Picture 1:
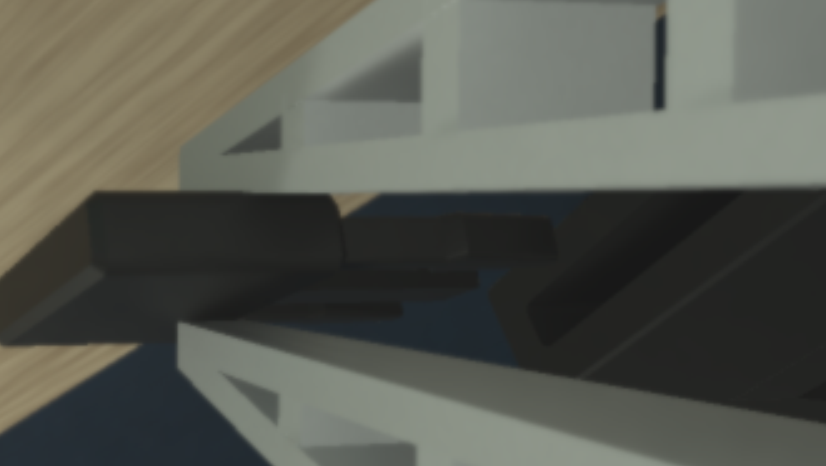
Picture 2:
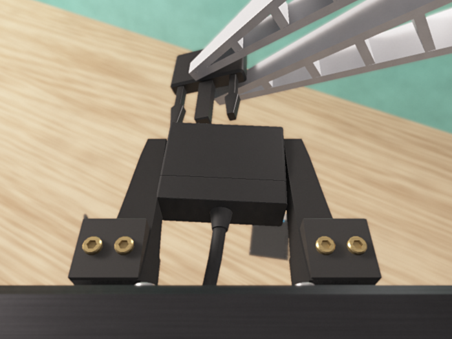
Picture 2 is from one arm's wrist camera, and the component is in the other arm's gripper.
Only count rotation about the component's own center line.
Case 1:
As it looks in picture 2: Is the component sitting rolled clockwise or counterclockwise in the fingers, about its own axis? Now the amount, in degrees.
18° clockwise
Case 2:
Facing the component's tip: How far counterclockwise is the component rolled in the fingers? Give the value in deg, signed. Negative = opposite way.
-18
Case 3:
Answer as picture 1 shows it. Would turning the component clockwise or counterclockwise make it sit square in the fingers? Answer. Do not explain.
Clockwise
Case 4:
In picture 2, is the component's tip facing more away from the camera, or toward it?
Toward
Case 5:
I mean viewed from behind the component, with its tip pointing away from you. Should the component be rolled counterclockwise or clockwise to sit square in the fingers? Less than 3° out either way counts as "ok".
Clockwise
